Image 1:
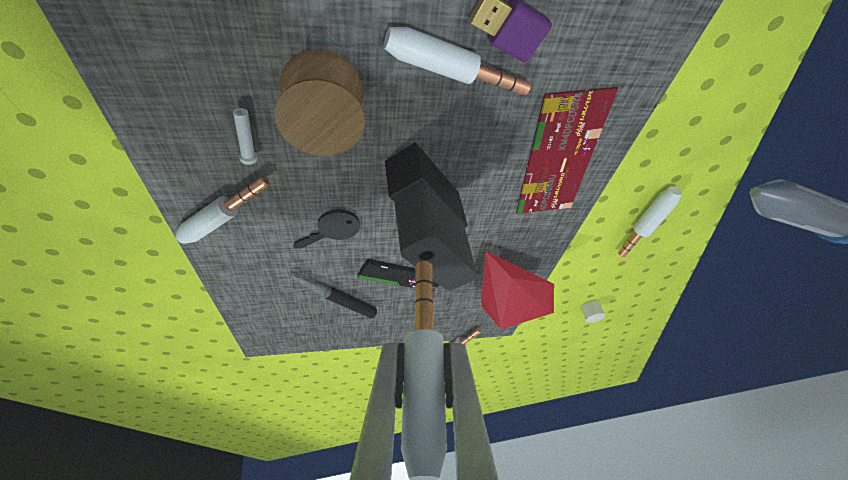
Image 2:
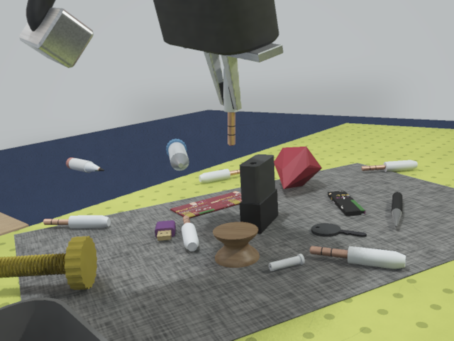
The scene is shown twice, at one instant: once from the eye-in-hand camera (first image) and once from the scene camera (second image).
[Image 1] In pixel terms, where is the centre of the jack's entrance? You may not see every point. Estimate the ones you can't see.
(426, 255)
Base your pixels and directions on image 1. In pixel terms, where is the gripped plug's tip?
(423, 264)
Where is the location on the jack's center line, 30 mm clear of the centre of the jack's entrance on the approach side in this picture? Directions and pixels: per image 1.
(436, 313)
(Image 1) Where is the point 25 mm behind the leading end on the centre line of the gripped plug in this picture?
(423, 324)
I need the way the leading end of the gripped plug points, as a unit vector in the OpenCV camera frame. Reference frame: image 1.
[0.00, -0.77, 0.63]
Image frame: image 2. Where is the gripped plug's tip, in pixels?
(231, 144)
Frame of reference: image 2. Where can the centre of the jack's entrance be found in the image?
(253, 163)
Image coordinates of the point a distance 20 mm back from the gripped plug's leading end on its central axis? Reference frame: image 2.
(231, 122)
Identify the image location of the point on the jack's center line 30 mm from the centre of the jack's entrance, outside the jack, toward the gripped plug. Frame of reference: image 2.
(251, 130)
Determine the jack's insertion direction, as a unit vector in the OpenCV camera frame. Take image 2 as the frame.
[0.07, 0.97, 0.25]
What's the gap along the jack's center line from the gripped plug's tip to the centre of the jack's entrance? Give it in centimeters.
2.15 cm
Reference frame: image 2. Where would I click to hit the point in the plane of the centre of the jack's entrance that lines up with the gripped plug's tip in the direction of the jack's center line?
(233, 169)
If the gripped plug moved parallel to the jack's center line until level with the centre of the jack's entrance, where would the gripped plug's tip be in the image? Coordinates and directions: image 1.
(416, 221)
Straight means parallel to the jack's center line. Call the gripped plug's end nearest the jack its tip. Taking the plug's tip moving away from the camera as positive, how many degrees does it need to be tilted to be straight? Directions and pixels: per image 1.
-2°
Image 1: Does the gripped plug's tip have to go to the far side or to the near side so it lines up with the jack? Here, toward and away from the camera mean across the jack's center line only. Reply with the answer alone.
far side
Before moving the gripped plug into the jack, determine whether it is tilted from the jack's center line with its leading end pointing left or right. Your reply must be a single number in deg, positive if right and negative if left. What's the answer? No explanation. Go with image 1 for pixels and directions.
8
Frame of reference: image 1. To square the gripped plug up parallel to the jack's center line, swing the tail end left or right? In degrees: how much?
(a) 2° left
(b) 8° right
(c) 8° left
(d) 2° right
b
